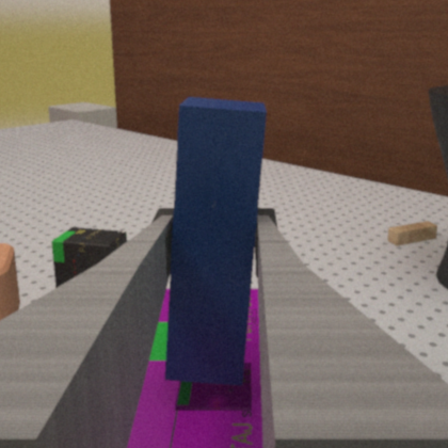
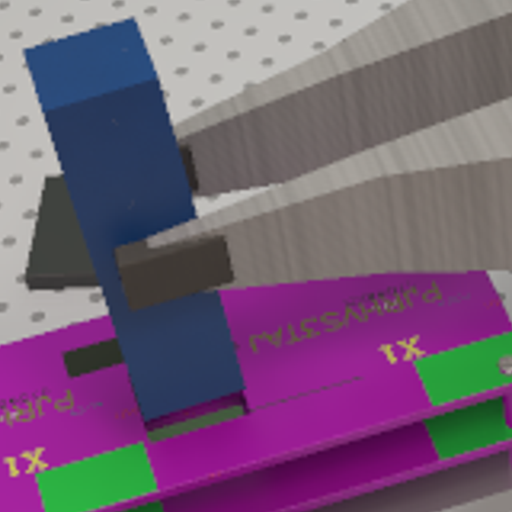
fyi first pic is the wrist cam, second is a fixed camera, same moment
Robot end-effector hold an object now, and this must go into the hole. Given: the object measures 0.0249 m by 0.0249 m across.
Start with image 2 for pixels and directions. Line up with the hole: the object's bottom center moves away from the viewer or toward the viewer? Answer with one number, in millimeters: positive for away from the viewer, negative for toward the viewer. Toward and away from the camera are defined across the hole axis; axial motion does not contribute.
+2.8
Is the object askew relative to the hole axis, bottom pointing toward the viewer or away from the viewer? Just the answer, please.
toward
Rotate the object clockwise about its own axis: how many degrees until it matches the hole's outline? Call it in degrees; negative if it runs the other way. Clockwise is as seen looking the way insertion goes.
0
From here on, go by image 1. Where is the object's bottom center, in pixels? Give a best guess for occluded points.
(206, 359)
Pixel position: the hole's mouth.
(215, 385)
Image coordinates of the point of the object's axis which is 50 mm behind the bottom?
(216, 221)
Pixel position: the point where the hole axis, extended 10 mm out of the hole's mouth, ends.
(214, 359)
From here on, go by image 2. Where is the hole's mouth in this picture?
(188, 392)
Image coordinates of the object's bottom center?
(184, 372)
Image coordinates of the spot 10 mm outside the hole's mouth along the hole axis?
(181, 364)
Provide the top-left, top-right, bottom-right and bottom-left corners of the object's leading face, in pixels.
(123, 356), (222, 324), (246, 388), (144, 421)
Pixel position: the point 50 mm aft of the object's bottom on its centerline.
(133, 206)
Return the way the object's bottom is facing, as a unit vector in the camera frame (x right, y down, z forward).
[0.13, 0.69, 0.71]
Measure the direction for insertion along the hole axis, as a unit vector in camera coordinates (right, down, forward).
[0.08, 0.65, 0.76]
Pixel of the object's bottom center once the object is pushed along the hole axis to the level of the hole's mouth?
(191, 400)
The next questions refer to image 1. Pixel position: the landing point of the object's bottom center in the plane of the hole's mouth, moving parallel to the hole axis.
(207, 385)
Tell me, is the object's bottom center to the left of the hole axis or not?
yes
